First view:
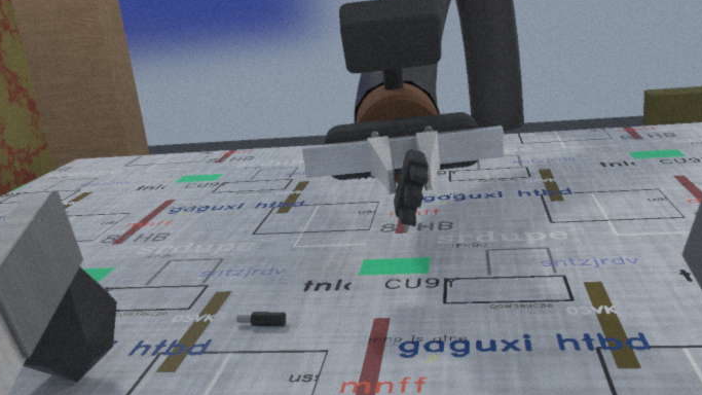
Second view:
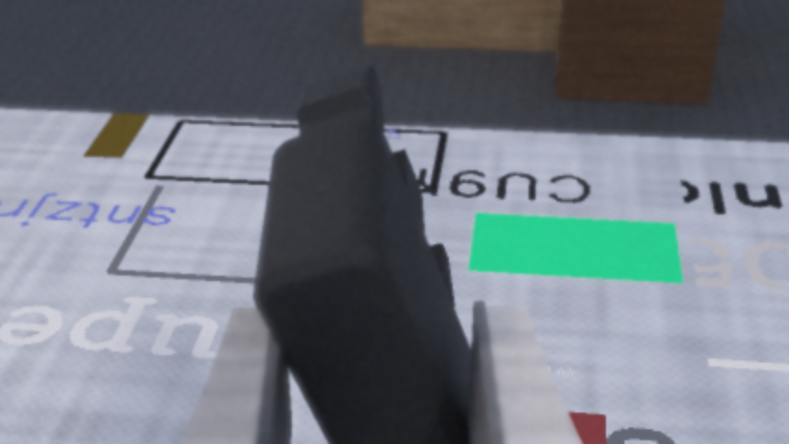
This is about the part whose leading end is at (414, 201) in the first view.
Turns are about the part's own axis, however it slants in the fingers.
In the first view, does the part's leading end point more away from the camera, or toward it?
toward
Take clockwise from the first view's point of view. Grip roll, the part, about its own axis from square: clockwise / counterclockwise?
clockwise
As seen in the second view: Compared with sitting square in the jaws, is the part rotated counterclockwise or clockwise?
counterclockwise
